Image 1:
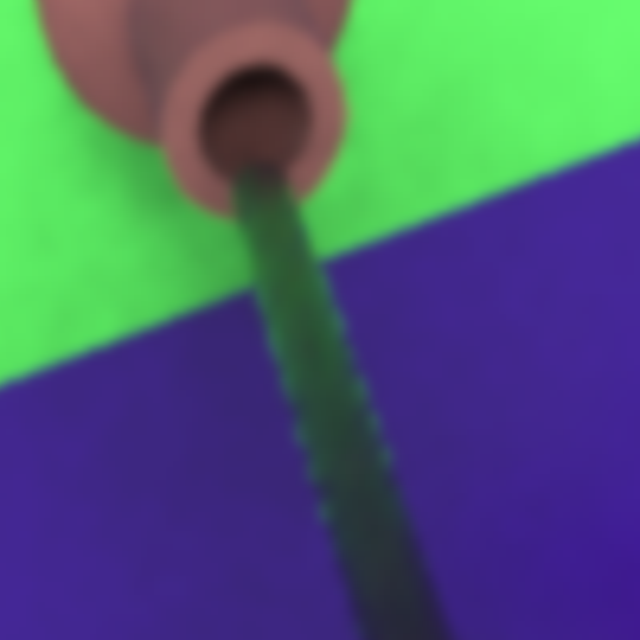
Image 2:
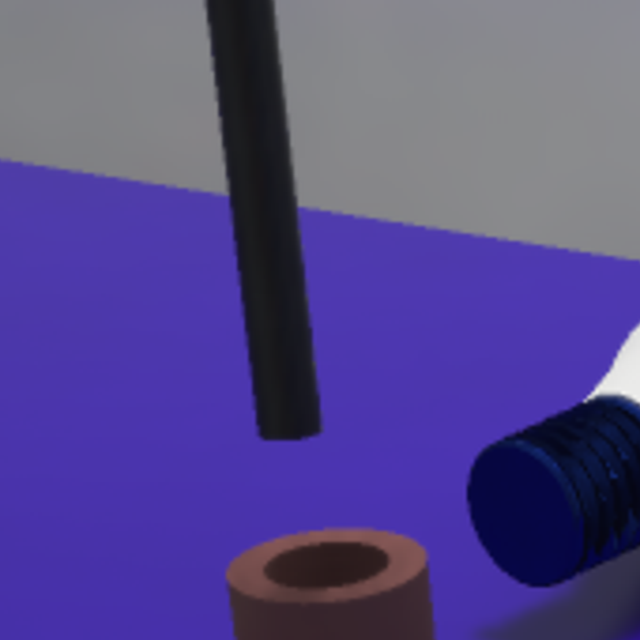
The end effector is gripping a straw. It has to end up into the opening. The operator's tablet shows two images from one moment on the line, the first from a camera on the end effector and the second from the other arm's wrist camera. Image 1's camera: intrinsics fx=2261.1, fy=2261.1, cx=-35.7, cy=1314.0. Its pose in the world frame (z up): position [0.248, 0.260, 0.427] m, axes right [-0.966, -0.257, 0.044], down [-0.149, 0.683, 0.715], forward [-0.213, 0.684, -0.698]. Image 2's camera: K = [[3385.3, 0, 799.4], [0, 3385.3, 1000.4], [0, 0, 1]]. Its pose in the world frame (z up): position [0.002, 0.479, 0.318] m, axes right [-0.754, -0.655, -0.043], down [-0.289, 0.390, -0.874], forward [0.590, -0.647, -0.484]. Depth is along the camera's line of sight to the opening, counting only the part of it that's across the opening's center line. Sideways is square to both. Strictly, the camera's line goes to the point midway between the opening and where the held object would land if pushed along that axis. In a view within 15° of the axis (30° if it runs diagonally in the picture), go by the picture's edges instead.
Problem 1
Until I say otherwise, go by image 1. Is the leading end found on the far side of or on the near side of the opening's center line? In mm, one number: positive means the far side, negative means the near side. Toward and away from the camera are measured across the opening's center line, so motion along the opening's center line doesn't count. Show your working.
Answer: Image 1: leading end at (260, 192), opening at (254, 125)
Image 2: leading end at (290, 432), opening at (327, 564)
Let g be the gap along the axis, d the offset away from image 1's camera, and s the offset to the right in image 1
s ≈ -1.5 mm
In image 1 it looks 4.7 mm out along the axis: 0.34 g + 0.94 d + 0.01 s = 4.7
In image 2 it looks 10.4 mm out along the axis: 0.93 g - 0.35 d - 0.06 s = 10.4
Solving: g = 11.4 mm, d = 0.9 mm
Answer: 0.9
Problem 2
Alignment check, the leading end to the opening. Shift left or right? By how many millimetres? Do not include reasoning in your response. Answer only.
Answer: 1.5 mm right
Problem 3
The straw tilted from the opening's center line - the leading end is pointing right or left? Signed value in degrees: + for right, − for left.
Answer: 1
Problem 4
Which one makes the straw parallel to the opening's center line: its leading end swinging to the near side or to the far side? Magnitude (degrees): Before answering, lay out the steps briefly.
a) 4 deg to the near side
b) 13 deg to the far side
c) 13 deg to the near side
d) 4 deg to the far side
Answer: If it were straight, the straw would be seen about 21° from end-on
It's seen about 17° from end-on
Its tail end leans 21 - 17 = 4° to the near side, so its leading end points to the far side
Answer: a
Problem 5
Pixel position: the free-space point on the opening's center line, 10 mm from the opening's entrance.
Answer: (271, 167)
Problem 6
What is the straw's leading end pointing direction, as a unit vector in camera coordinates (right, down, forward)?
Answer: [0.00, -0.67, 0.74]
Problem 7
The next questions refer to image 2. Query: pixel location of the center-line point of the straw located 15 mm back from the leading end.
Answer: (267, 238)
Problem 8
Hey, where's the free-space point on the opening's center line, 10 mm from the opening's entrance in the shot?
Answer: (312, 444)
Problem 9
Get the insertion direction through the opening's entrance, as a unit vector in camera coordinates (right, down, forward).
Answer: [0.04, 0.87, 0.48]
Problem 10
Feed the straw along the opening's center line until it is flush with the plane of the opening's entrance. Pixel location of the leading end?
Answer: (307, 569)
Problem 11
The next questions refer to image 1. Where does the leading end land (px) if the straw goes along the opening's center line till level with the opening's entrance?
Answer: (242, 143)
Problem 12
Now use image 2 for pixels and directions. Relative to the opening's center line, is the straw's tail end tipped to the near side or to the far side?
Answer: far side
